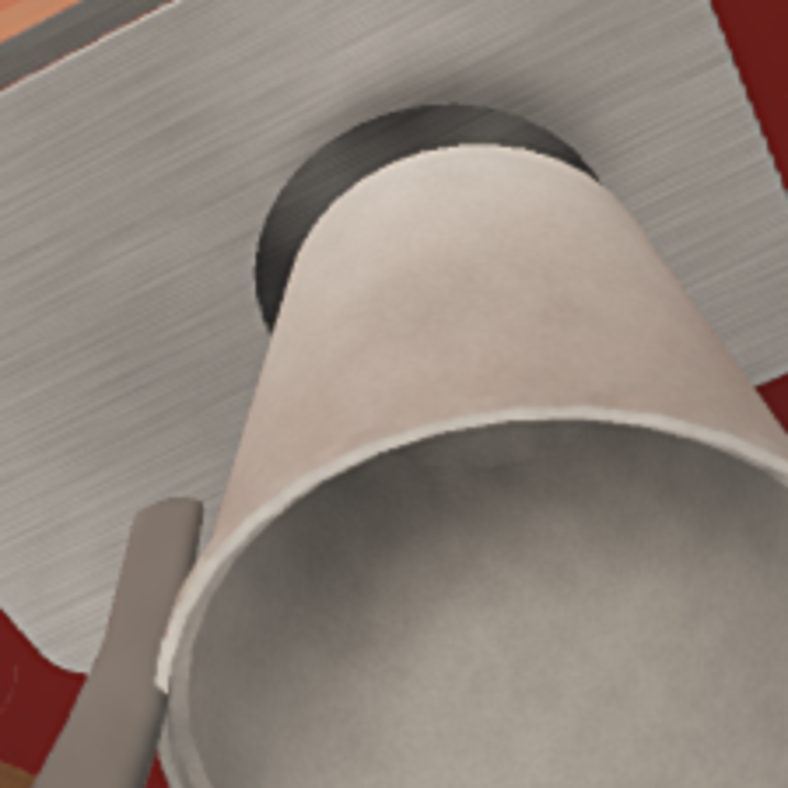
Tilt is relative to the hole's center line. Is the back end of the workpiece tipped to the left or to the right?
left
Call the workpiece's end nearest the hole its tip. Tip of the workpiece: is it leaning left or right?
Right.
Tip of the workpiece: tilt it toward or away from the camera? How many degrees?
Toward, 2°
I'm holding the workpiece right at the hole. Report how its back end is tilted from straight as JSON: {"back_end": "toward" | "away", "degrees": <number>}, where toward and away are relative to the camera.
{"back_end": "toward", "degrees": 2}
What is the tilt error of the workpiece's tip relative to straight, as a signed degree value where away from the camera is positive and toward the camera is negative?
+2°
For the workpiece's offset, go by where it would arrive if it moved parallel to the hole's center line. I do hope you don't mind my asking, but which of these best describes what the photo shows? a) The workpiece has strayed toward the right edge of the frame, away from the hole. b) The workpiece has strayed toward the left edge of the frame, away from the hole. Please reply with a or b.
a
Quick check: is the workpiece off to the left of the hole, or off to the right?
It's off to the right.
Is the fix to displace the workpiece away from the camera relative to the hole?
Yes
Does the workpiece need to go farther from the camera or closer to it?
Farther from the camera, by 0.9 mm.
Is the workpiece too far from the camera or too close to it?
Too close to the camera, by 0.9 mm.
